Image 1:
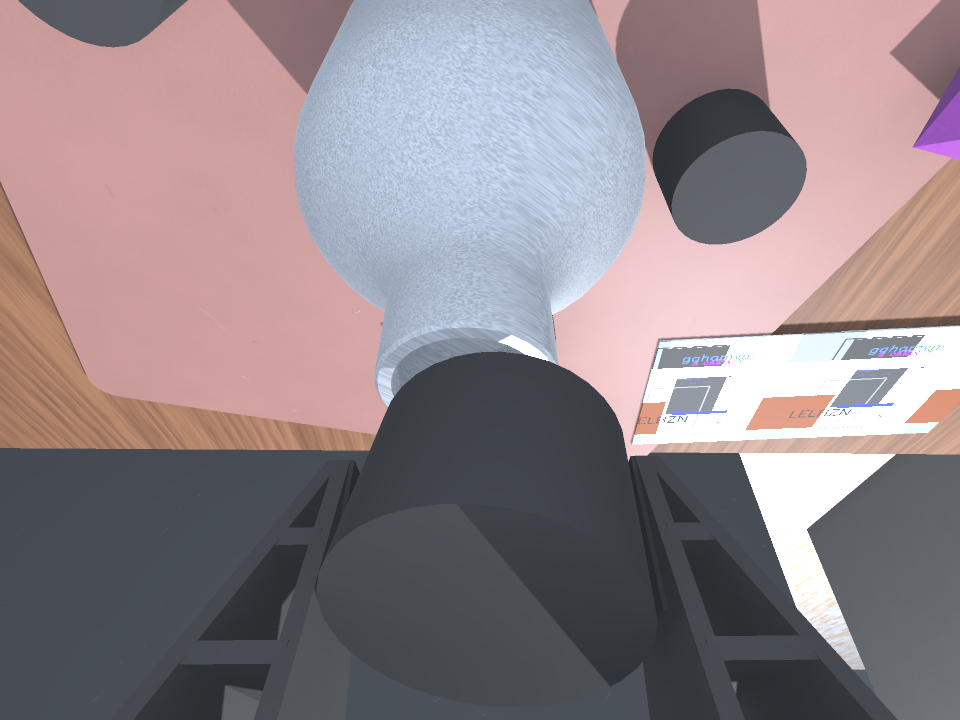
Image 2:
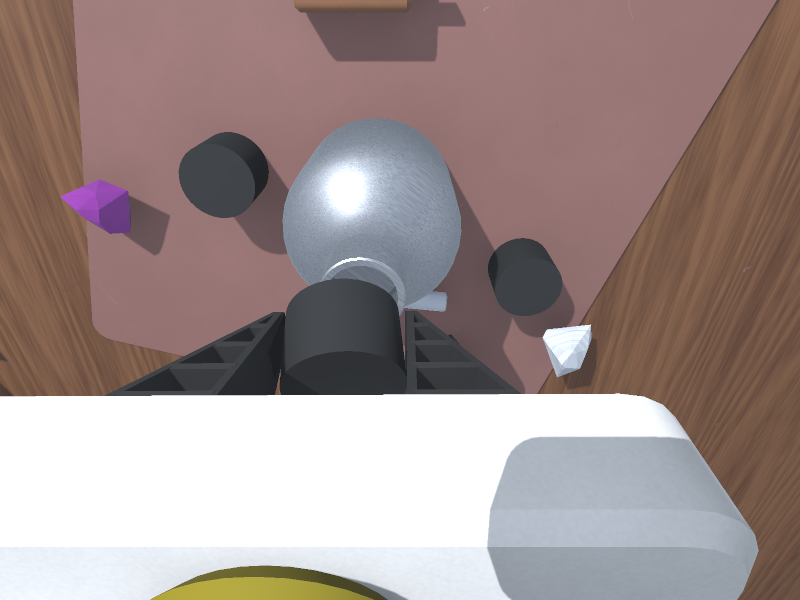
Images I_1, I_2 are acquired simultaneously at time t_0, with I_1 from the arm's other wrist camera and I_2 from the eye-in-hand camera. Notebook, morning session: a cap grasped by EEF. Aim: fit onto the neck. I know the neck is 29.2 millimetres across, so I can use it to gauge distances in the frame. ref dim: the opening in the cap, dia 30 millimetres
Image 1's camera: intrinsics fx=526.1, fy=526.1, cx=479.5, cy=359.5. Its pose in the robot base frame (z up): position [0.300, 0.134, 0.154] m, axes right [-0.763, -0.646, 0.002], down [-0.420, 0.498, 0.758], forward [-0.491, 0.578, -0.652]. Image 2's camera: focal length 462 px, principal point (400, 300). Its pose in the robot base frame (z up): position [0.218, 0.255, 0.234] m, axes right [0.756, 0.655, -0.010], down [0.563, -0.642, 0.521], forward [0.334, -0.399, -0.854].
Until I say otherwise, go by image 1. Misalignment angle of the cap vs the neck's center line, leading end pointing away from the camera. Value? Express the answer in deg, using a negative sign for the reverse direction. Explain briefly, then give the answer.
If it were straight, the cap would be seen about 59° from end-on
It's seen about 43° from end-on
Its back end leans 59 - 43 = 16° towards the camera, so its leading end points away from the camera
Final answer: 16

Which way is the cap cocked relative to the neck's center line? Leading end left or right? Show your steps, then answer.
Leading end at (500, 454)
20 mm back along its center line: (486, 576)
If it were straight, that would be at (505, 601)
The difference has a component of 18.6 px left
At about 8.72 px/mm, that's 18.6 / 8.72 = 2.1 mm
Its back end leans asin(2.1 / 20) = 6° that way, so its leading end points right
Final answer: Right

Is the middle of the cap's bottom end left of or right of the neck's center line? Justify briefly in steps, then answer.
Leading end at (500, 454), neck at (467, 389)
Gap along the axis ≈ 11.6 mm
Pushed straight on, it lands at (498, 389)
Its miss has a component of 31.1 px right
Scale that way ≈ 6.35 px/mm
Offset = 31.1 / 6.35 = 4.9 mm
Final answer: Right
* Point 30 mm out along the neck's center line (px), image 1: (463, 587)
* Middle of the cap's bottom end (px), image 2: (343, 317)
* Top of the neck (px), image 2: (362, 298)
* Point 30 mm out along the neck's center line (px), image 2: (353, 354)
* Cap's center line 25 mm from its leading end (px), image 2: (344, 387)
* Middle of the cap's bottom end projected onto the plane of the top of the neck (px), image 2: (347, 297)
